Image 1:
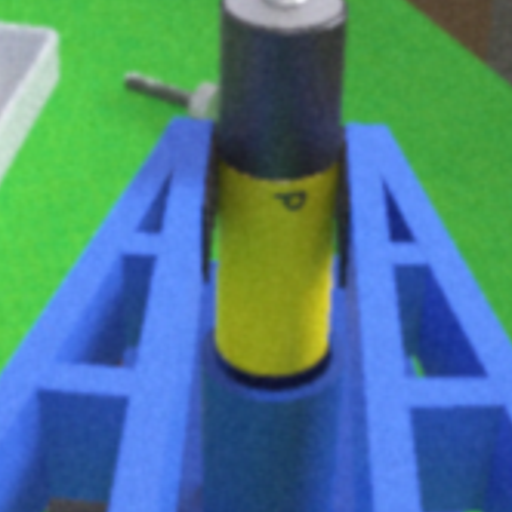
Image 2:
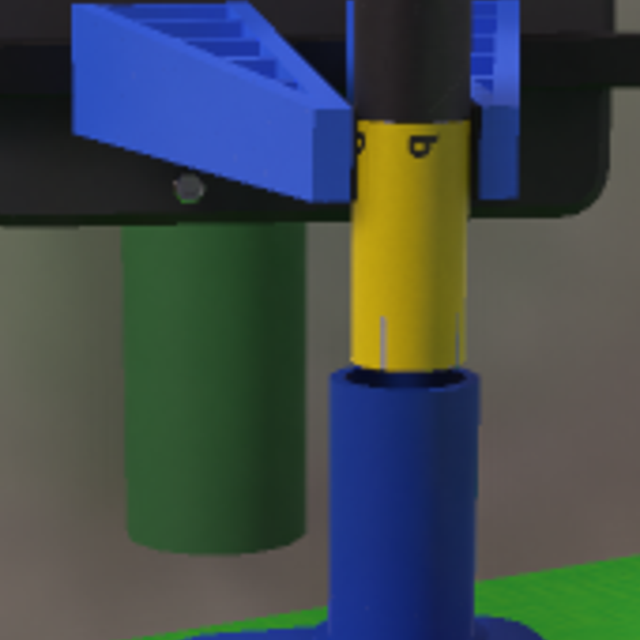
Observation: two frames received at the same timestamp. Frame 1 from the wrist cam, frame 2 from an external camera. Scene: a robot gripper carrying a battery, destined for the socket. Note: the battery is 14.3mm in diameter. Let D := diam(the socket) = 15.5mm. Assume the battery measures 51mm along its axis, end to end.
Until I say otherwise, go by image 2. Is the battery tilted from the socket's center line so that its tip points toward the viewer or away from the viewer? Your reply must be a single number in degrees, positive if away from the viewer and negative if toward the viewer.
0.0

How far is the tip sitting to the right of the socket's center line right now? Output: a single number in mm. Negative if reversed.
0.3
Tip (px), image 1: (271, 340)
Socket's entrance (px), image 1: (273, 352)
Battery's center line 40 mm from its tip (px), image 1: (281, 80)
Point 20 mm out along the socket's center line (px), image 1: (277, 234)
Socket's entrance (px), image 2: (405, 377)
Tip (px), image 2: (407, 362)
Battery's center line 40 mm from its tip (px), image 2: (412, 37)
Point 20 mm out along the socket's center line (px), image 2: (407, 218)
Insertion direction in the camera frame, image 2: [0.00, 0.95, 0.32]
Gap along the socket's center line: 1.9 mm
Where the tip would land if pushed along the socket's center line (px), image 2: (407, 377)
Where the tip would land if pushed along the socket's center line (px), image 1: (271, 351)
